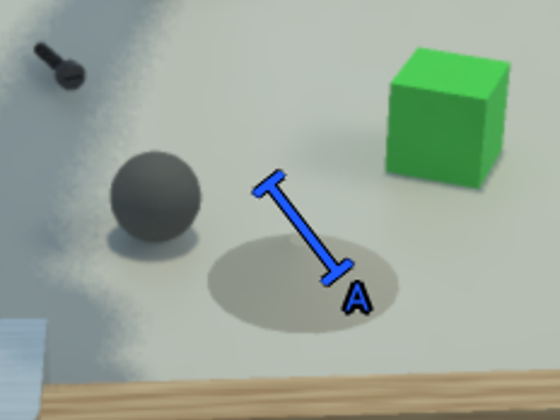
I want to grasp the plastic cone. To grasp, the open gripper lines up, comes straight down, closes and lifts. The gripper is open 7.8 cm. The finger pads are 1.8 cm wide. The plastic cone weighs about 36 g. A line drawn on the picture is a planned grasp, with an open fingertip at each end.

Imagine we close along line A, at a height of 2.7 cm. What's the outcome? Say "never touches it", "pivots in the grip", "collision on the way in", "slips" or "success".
never touches it
